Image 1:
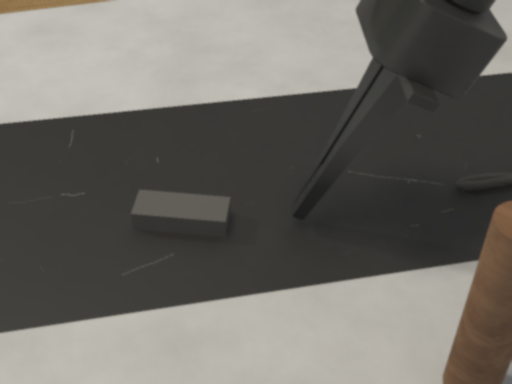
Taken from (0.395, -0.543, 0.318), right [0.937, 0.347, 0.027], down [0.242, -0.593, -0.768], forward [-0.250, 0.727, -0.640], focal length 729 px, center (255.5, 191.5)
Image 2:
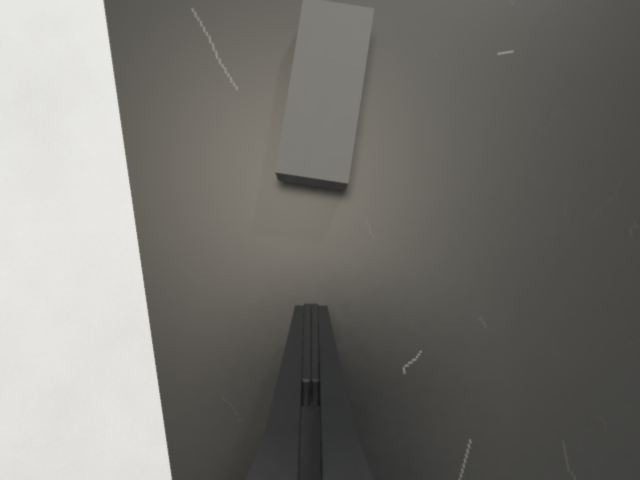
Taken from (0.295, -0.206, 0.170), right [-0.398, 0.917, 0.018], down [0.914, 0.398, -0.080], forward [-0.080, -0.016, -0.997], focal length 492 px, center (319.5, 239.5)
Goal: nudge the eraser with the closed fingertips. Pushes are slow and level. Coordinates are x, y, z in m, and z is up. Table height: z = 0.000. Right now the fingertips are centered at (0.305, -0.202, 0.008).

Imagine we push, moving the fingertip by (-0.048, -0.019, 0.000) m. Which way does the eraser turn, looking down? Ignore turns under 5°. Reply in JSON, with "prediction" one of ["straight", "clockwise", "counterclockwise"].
{"prediction": "straight"}

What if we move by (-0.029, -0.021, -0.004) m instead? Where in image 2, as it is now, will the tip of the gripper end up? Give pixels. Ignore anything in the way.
(289, 211)
